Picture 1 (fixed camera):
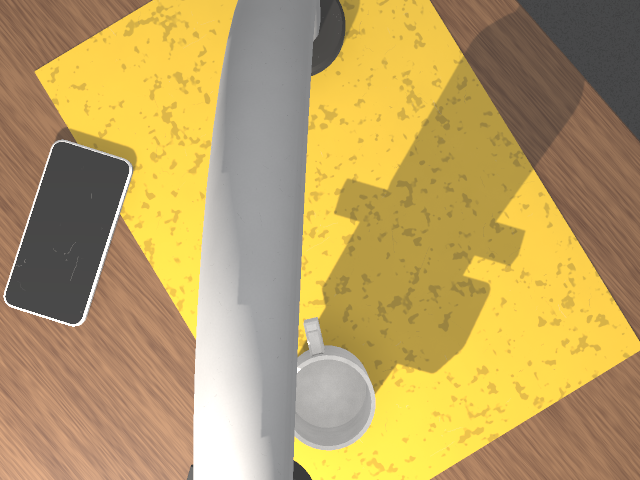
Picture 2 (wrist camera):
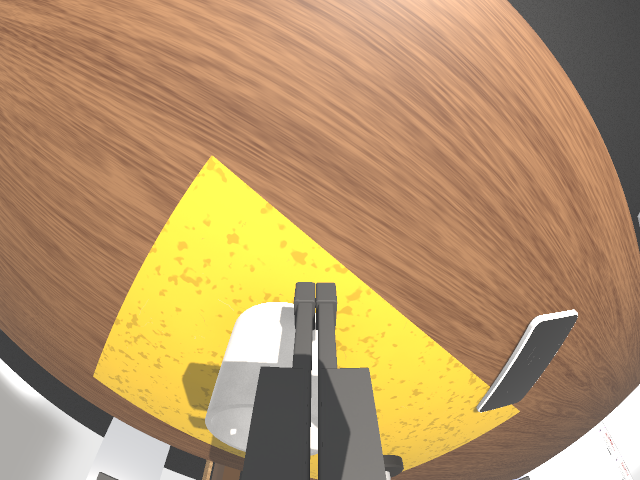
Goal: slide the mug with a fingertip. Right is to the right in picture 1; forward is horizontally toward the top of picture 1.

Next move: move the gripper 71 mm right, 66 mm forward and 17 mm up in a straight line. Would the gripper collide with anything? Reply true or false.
true
